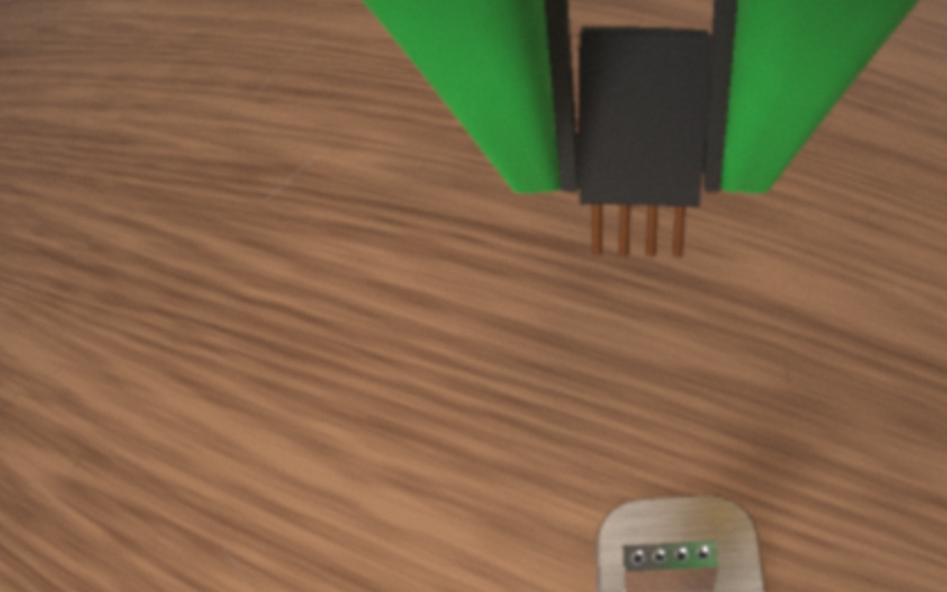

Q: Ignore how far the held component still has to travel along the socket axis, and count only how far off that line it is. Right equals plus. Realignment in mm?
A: 6.0 mm
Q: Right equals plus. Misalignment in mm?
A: -6.0 mm
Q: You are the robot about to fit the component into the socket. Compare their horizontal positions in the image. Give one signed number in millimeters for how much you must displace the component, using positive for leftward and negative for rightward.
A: -6.0 mm
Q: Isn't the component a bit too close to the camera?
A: No
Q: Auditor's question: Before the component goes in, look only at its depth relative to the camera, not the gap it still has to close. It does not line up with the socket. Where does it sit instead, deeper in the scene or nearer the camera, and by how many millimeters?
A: Deeper in the scene, 23.7 mm
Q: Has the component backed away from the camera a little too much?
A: Yes
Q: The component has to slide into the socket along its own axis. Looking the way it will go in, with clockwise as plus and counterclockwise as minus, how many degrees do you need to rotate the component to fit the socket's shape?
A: -4°
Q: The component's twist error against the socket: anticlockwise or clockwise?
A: The twist error is clockwise.
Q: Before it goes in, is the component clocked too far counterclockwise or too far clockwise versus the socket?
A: clockwise
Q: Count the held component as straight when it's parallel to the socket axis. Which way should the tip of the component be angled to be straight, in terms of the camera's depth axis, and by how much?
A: Away from the camera, 20°
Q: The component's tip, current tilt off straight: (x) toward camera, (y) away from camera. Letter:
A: x
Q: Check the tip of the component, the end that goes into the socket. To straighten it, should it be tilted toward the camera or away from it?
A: Away from it
